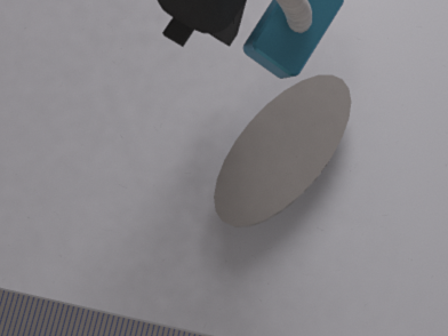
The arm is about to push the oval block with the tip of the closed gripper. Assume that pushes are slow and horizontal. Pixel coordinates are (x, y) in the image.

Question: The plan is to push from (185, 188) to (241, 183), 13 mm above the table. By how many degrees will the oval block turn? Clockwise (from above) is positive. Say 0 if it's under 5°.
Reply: -12
